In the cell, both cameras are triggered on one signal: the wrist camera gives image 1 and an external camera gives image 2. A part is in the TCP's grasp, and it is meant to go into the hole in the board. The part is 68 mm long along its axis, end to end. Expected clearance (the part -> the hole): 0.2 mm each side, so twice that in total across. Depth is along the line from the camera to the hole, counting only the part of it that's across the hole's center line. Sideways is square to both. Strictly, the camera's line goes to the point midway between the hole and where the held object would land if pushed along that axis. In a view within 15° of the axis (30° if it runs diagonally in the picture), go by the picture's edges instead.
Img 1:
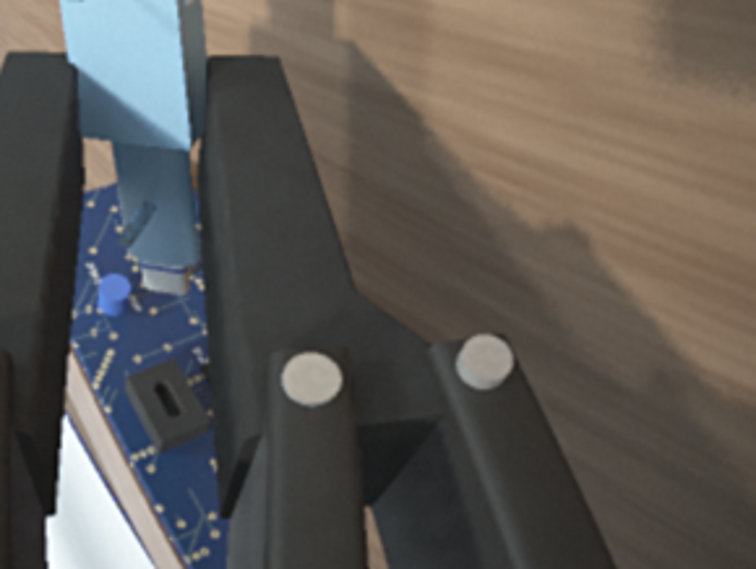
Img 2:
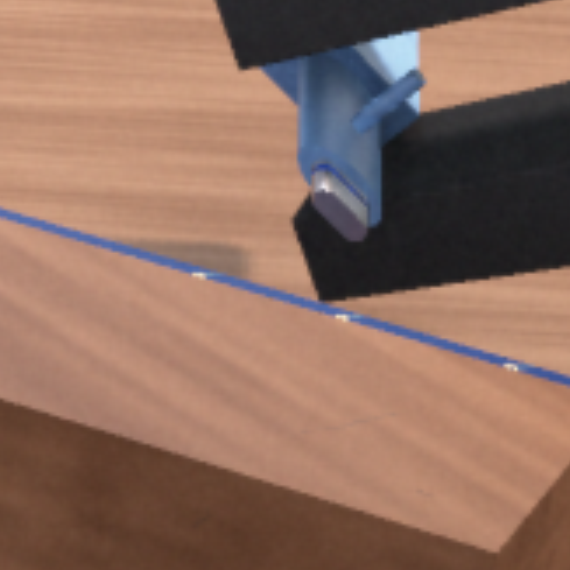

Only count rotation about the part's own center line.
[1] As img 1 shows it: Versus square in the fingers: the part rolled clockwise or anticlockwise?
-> clockwise

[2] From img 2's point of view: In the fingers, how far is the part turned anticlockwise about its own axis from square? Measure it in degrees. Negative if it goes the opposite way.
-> +23

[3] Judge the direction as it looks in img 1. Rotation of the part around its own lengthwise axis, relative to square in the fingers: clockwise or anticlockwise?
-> clockwise
